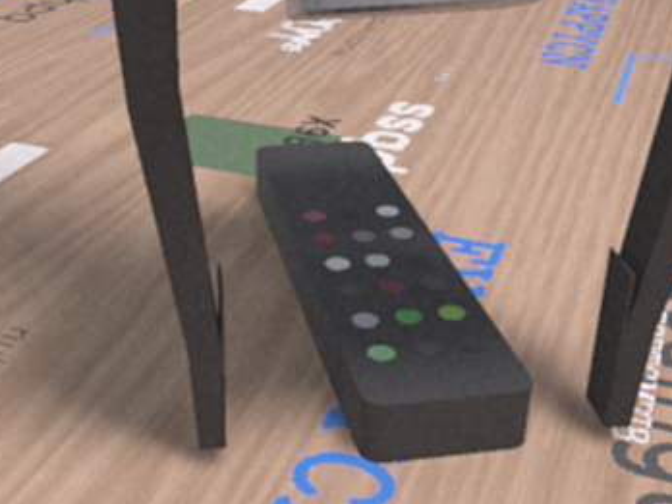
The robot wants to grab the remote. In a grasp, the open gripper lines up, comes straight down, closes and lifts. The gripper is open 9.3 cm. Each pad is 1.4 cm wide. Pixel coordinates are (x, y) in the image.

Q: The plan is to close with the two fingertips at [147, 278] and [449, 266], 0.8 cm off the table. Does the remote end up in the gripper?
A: Yes.
